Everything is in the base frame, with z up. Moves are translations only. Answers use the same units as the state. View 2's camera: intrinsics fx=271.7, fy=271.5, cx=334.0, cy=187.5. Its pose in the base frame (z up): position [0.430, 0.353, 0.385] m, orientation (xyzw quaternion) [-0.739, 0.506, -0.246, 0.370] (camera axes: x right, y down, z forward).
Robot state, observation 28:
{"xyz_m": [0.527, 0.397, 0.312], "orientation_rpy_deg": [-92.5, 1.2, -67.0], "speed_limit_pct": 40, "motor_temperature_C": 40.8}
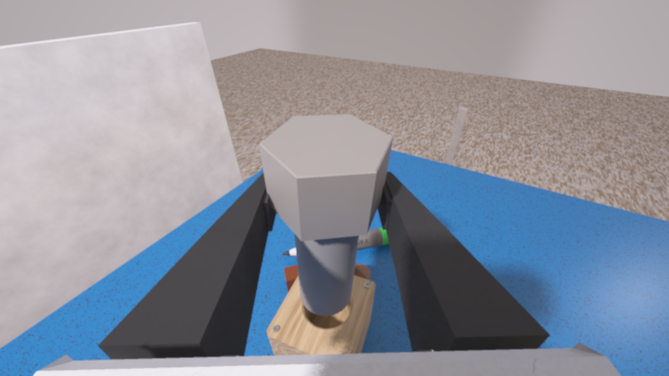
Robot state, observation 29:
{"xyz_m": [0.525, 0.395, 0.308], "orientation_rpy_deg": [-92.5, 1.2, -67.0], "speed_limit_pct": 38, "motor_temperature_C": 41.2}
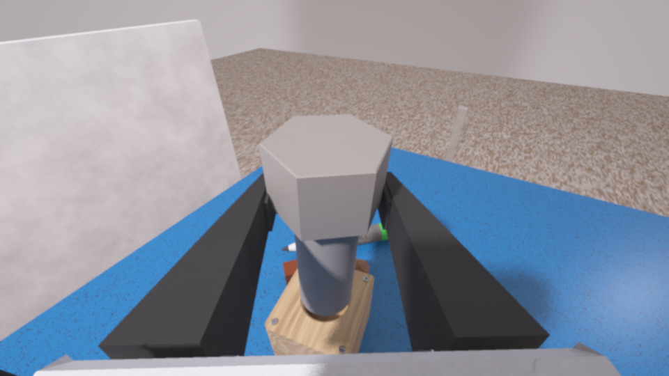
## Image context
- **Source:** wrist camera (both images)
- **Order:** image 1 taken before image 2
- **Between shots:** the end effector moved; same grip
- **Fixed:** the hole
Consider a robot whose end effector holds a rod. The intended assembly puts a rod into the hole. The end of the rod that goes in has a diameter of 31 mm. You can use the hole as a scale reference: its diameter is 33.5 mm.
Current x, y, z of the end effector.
[0.525, 0.395, 0.308]

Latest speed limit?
38%

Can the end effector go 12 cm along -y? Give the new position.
[0.525, 0.275, 0.308]
